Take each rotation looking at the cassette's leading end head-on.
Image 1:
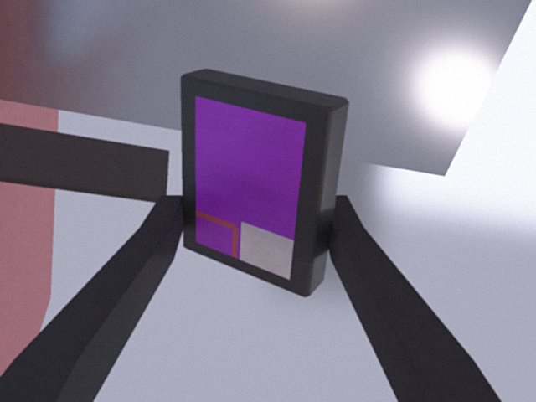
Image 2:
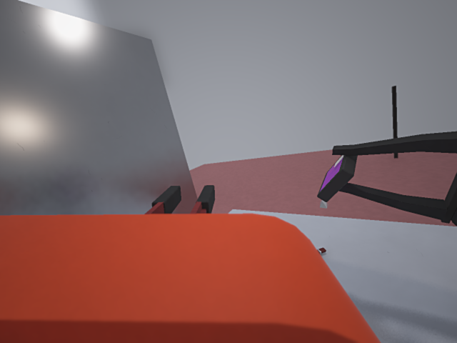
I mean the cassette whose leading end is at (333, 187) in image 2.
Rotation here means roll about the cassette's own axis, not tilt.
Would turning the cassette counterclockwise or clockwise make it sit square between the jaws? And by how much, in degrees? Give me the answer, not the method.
counterclockwise, 31 degrees
